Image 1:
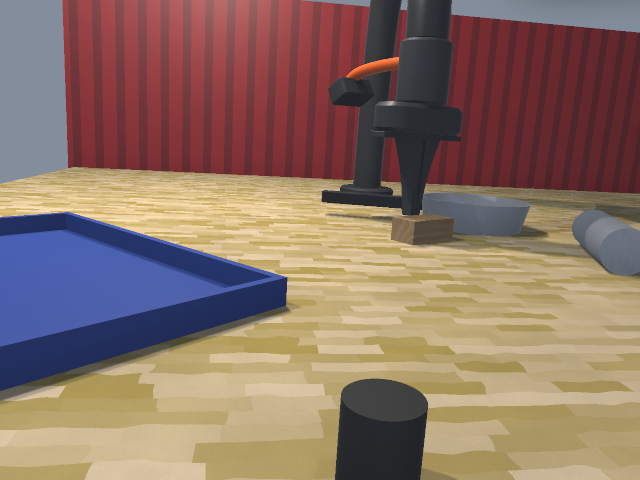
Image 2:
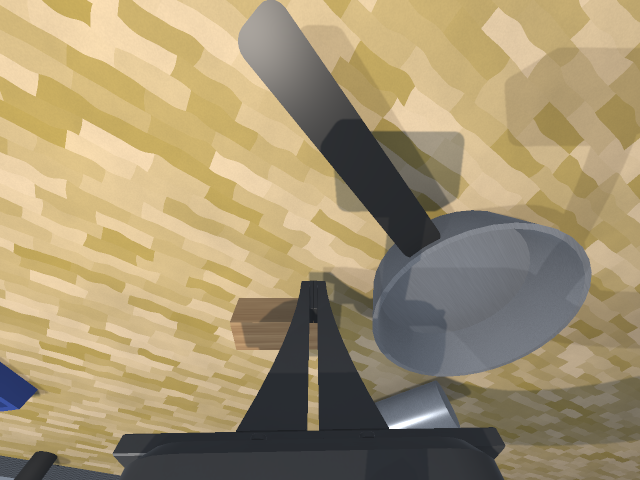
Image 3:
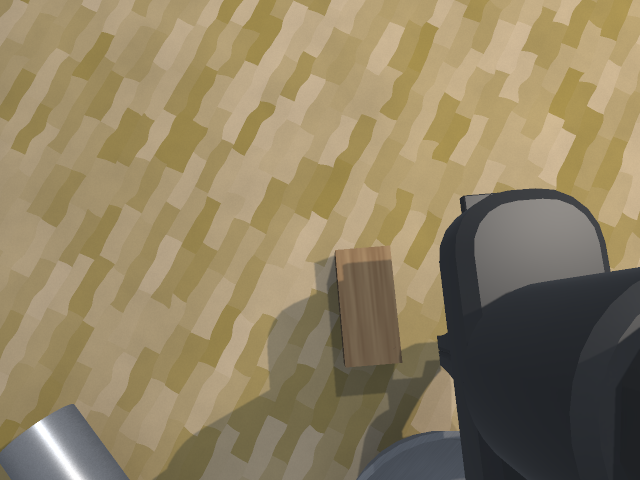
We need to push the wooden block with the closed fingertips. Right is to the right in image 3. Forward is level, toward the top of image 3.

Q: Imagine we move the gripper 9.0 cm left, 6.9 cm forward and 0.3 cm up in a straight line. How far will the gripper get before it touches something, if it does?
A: About 2.8 cm
